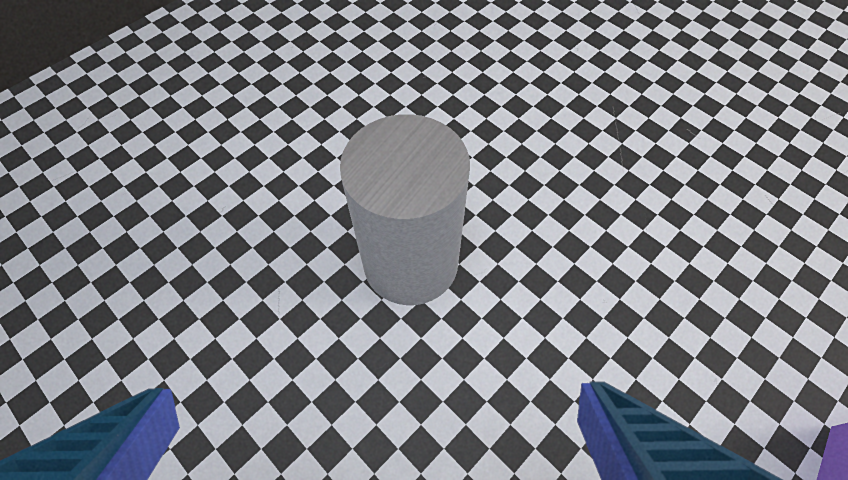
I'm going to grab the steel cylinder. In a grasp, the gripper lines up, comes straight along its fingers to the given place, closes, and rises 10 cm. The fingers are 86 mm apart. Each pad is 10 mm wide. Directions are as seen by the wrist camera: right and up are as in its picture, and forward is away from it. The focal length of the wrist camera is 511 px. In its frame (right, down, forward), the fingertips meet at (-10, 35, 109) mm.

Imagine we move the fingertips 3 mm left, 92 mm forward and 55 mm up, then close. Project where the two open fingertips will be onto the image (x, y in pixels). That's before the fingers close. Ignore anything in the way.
(282, 190) and (500, 187)

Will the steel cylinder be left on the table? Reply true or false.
false

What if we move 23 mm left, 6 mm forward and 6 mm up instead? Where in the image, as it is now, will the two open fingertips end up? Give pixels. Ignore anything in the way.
(84, 370) and (467, 364)

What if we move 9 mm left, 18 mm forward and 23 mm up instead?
(175, 291) and (520, 286)

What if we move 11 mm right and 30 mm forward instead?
(271, 371) and (587, 367)

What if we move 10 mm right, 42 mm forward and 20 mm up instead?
(278, 295) and (569, 290)
